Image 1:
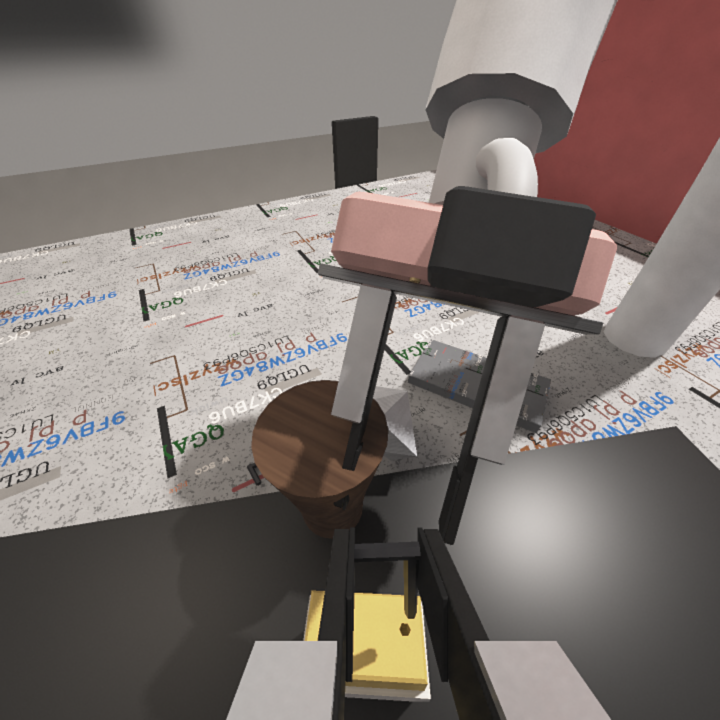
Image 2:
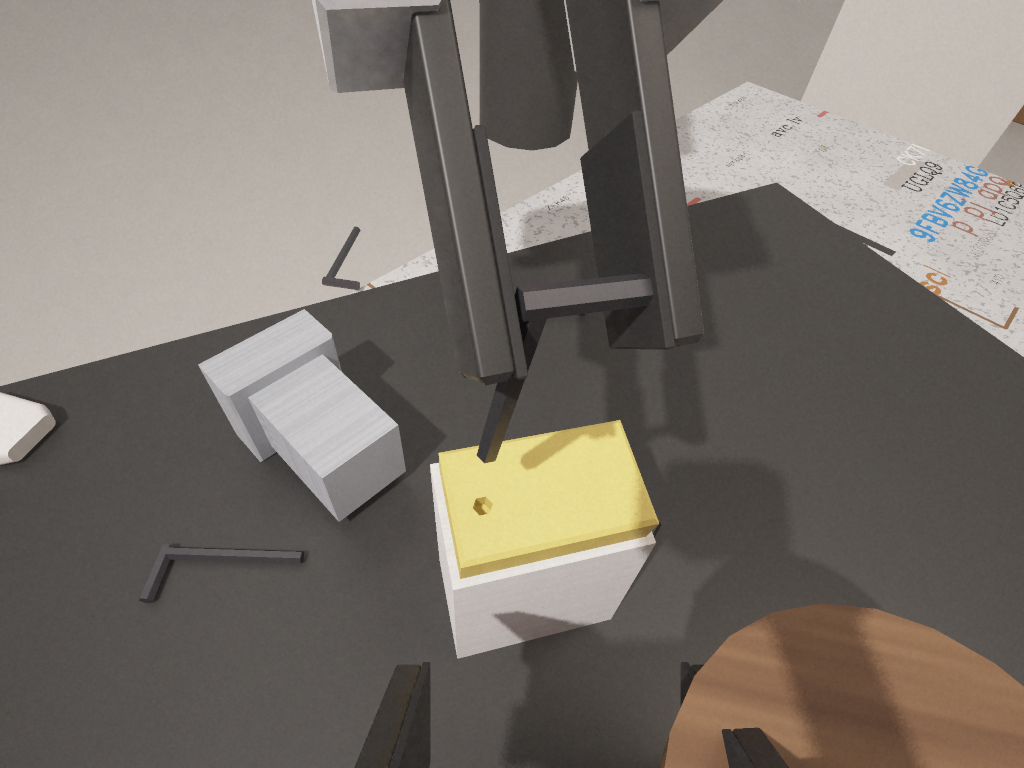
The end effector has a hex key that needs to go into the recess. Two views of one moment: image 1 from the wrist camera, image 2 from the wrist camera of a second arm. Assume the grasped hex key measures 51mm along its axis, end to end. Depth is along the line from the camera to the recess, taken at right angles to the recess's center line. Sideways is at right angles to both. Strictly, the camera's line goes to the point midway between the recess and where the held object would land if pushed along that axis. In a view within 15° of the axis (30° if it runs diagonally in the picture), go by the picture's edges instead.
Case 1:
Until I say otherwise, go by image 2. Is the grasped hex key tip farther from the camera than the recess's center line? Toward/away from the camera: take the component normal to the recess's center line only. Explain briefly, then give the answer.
Image 2: tip at (487, 454), recess at (482, 505)
Image 1: tip at (410, 612), recess at (404, 629)
Let g be the gap along the axis, d the offset away from image 2's camera, and s the offset to the right in image 2
s ≈ -0.7 mm
In image 2 it looks 10.6 mm out along the axis: 0.33 g + 0.94 d + 0.01 s = 10.6
In image 1 it looks 5.6 mm out along the axis: 0.29 g - 0.96 d + 0.03 s = 5.6
Solving: g = 26.2 mm, d = 2.1 mm
=> Yes
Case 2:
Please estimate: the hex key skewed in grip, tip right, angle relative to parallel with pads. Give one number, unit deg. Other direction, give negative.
-5
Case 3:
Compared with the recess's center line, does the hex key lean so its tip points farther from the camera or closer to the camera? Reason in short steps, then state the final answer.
If it were straight, the hex key would be seen about 24° from end-on
It's seen about 26° from end-on
Its tail end leans 26 - 24 = 2° farther from the camera, so its tip points closer to the camera
=> Closer
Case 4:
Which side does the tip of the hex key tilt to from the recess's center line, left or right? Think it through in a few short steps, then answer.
Tip at (487, 454)
50 mm back along its center line: (538, 296)
If it were straight, that would be at (508, 299)
The difference has a component of 28.7 px right
At about 7.45 px/mm, that's 28.7 / 7.45 = 3.9 mm
Its tail end leans asin(3.9 / 50) = 4° that way, so its tip points left
=> Left
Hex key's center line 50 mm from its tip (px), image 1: (411, 549)
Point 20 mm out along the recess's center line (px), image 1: (408, 612)
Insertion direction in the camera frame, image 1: [0.00, 0.81, 0.59]
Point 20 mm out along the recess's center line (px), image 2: (487, 475)
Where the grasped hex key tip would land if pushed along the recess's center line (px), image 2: (481, 497)
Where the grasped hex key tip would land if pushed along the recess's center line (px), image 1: (405, 635)
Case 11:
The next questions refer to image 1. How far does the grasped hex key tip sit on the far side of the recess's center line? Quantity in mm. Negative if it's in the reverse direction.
-2.1
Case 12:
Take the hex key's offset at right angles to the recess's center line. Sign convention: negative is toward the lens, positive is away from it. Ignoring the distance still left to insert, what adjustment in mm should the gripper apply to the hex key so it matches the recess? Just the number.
2.1
